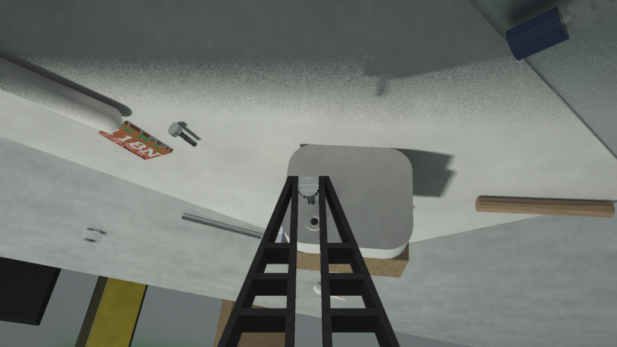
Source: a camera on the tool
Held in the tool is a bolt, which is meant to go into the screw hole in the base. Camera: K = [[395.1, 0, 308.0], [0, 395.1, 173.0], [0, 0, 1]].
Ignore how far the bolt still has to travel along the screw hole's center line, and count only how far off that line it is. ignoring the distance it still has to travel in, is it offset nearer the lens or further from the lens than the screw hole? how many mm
nearer the lens, 8.9 mm
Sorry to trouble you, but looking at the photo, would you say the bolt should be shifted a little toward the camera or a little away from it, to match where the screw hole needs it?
away
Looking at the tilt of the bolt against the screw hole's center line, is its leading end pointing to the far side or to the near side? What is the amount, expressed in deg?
6 degrees to the far side
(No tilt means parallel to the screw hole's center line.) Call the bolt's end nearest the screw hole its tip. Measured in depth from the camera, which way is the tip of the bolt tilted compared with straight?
Away from the camera
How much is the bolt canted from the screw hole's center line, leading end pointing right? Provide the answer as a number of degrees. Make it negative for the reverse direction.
1
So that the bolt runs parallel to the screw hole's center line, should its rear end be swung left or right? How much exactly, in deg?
1 degree right
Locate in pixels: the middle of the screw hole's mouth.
(314, 221)
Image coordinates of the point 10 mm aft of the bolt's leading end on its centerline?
(309, 192)
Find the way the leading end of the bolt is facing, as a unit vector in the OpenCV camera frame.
[0.08, 0.37, 0.93]
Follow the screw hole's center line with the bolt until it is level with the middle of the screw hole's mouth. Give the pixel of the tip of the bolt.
(318, 238)
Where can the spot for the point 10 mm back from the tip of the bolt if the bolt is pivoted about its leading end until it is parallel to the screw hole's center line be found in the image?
(309, 190)
